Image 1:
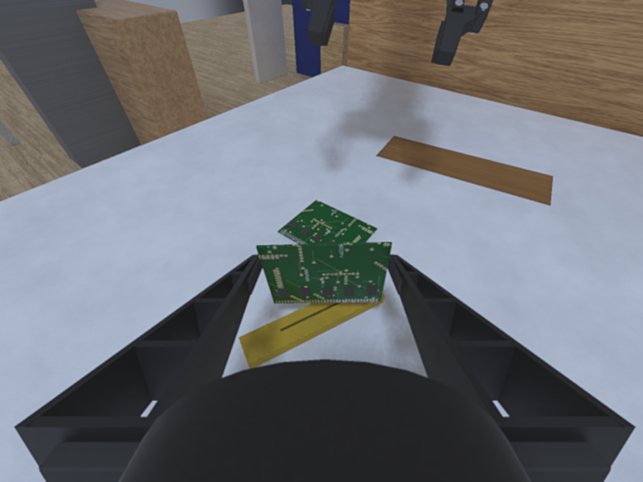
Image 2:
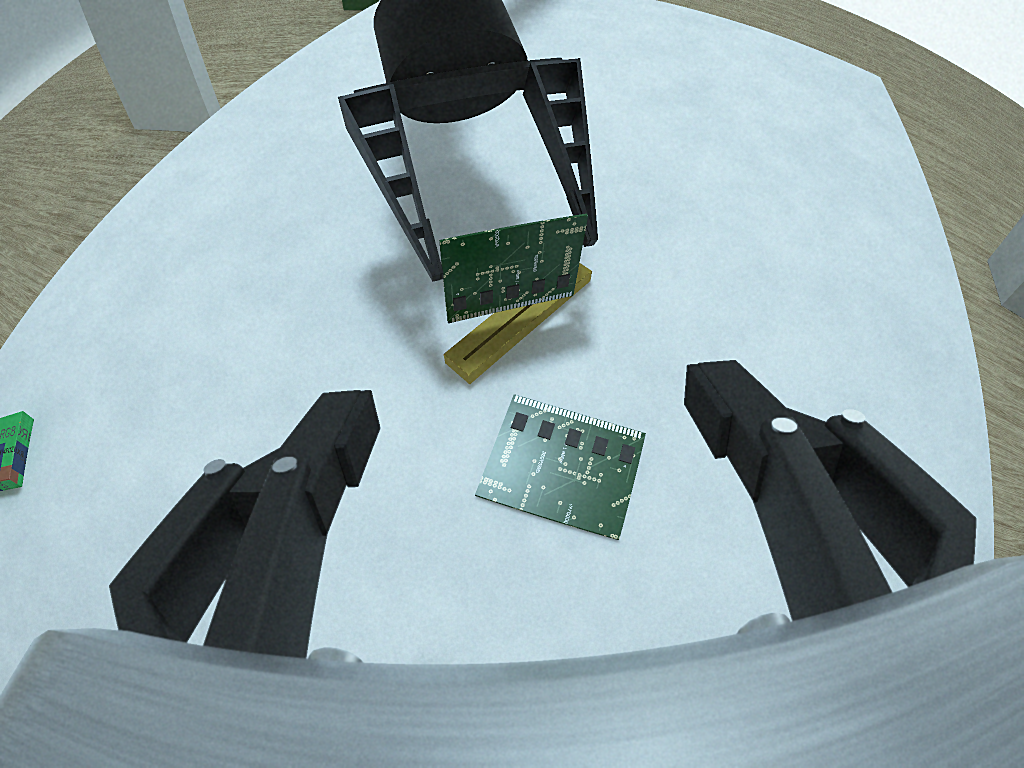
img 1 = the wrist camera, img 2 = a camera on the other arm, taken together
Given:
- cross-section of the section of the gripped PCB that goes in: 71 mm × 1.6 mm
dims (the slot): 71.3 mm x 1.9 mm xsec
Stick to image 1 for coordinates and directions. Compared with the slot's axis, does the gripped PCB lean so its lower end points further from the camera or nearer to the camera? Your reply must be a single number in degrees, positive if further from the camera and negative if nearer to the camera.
1
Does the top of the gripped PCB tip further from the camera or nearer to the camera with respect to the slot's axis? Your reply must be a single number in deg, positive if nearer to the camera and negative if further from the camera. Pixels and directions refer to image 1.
1
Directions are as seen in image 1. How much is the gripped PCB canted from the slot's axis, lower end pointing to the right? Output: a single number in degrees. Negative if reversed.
2
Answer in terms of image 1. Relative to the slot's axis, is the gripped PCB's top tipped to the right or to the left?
Left
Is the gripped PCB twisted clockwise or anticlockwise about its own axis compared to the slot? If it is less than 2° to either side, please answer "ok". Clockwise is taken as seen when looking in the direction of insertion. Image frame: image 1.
Clockwise
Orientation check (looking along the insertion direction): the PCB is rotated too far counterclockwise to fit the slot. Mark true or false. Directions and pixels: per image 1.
False
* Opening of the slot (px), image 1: (328, 307)
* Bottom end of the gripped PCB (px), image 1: (327, 301)
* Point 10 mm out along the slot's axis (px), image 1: (328, 299)
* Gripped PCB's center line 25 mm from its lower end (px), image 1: (325, 280)
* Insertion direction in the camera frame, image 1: [0.00, 0.69, 0.72]
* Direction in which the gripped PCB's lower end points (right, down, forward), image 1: [0.04, 0.67, 0.74]
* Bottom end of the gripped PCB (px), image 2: (511, 308)
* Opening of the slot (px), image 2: (511, 320)
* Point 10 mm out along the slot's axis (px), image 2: (511, 309)
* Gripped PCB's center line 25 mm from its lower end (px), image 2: (513, 275)
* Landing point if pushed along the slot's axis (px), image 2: (511, 318)
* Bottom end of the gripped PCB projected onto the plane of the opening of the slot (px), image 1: (327, 309)
